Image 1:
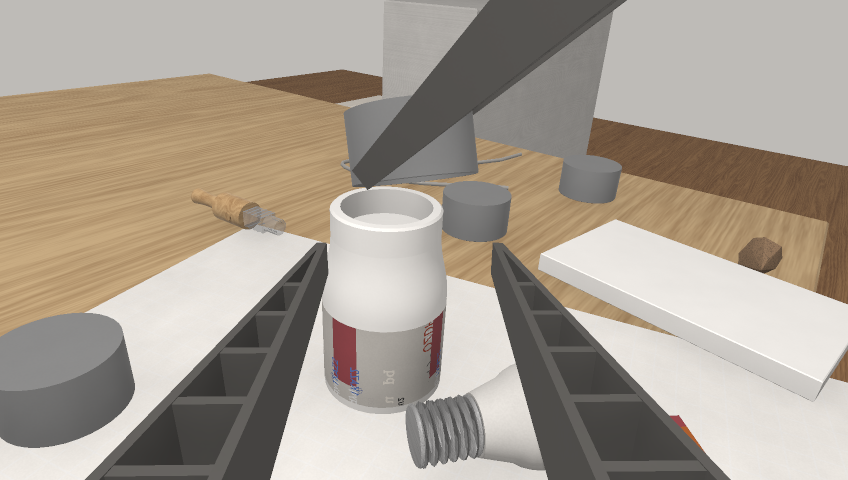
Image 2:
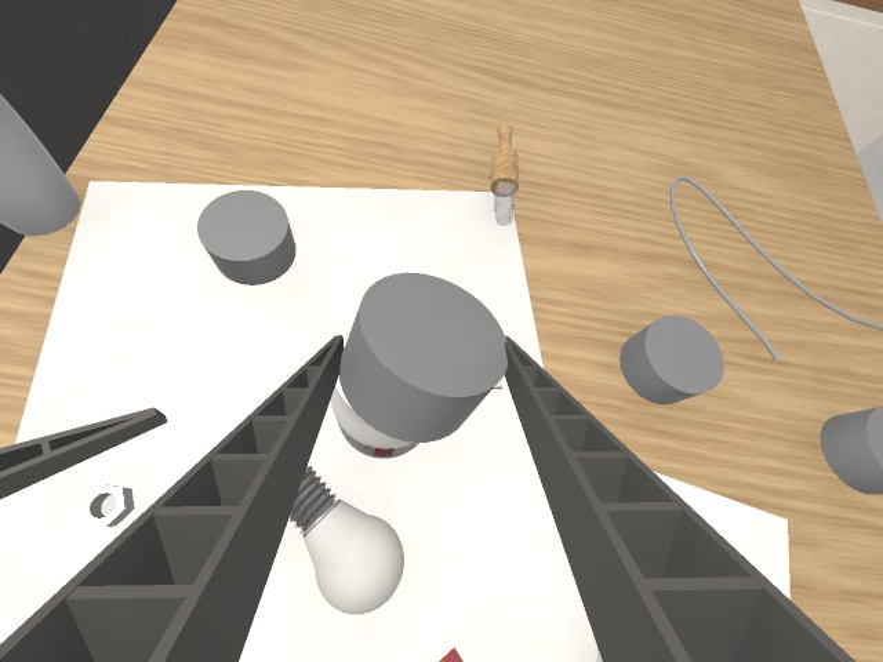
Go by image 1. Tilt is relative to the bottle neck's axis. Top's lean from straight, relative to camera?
22° away from the camera.
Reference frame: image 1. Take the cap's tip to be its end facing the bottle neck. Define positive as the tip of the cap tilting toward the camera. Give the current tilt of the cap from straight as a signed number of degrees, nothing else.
22
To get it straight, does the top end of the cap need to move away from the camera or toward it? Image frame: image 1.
Toward
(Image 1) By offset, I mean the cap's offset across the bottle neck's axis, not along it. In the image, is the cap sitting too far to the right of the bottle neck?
Yes
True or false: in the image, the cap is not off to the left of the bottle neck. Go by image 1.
True
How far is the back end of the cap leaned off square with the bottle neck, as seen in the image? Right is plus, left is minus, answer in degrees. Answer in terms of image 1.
-9°
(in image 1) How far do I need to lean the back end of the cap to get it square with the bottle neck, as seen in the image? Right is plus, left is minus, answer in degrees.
9°
